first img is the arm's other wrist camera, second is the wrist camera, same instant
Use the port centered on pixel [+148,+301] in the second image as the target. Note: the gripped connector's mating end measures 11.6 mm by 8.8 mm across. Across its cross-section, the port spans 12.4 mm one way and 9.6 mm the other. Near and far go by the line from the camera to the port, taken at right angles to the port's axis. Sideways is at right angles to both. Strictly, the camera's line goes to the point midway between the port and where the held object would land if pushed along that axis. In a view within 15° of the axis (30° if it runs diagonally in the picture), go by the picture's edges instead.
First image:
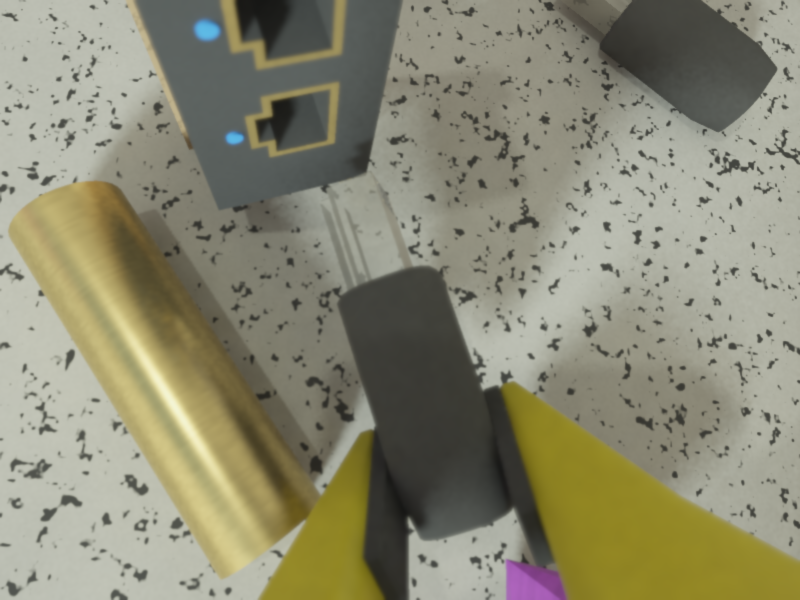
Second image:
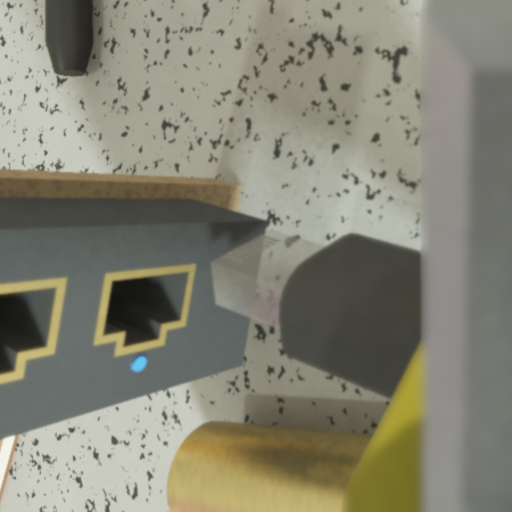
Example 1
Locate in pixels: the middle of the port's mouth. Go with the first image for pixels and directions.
(301, 122)
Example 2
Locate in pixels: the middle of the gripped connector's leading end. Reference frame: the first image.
(359, 191)
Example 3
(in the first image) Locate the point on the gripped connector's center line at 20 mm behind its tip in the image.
(402, 321)
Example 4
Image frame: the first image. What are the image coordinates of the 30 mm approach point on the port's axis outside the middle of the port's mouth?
(372, 340)
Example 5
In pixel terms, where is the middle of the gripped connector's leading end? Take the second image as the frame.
(243, 265)
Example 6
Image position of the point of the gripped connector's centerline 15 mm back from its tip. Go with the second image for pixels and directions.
(324, 292)
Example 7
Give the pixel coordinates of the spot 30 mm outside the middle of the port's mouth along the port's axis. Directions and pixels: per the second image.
(318, 372)
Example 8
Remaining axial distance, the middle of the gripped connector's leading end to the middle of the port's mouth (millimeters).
7.5 mm
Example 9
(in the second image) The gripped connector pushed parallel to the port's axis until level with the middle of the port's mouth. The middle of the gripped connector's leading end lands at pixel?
(207, 252)
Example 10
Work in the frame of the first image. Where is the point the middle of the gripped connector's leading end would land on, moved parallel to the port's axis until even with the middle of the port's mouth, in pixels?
(343, 146)
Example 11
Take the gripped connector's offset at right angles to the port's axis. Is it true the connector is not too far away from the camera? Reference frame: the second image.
No
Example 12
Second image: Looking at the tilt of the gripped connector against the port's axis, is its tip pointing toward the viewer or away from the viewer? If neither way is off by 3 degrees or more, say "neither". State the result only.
neither
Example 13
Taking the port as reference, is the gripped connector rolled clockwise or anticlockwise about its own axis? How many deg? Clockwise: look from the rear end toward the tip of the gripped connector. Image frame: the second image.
21 degrees anticlockwise
